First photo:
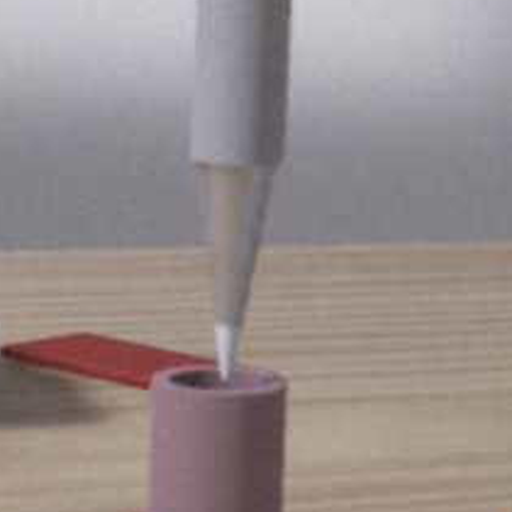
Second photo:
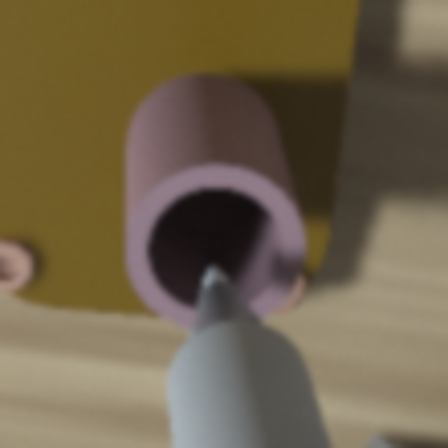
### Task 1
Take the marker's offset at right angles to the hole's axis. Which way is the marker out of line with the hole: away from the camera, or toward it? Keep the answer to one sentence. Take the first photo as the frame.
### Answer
It is out of line toward the camera.

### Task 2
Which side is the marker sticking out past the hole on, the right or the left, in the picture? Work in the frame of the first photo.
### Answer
right

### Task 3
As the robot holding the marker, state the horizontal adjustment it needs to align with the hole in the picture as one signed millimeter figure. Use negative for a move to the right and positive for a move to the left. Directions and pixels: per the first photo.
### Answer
+1 mm

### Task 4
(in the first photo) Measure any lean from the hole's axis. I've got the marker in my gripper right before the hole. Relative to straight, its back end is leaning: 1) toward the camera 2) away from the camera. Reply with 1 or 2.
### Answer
2

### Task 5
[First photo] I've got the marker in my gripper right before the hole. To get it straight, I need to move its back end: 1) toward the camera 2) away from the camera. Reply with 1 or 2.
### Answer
1
